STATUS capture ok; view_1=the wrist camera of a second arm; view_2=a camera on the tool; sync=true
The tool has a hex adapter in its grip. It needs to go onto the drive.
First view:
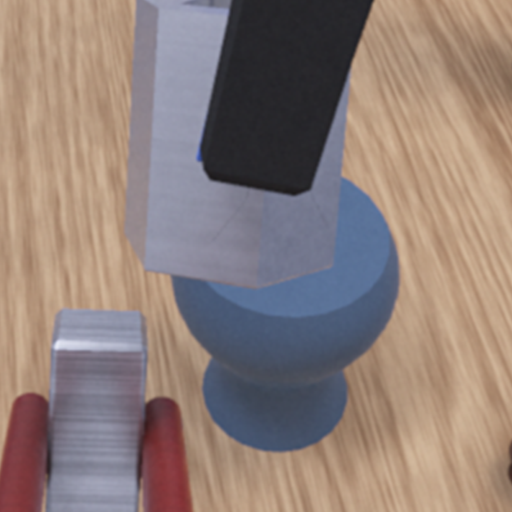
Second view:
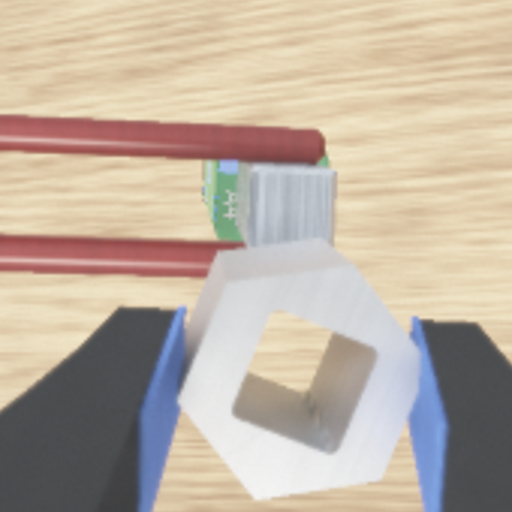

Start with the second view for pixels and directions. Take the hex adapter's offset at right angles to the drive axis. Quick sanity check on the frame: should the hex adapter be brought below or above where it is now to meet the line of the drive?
Above
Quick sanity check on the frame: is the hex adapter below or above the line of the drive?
Below
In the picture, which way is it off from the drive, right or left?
left
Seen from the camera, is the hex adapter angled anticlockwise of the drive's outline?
No
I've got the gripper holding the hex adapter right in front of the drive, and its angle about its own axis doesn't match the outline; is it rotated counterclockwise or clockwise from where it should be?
It's rotated 20.2° clockwise from where it should be.
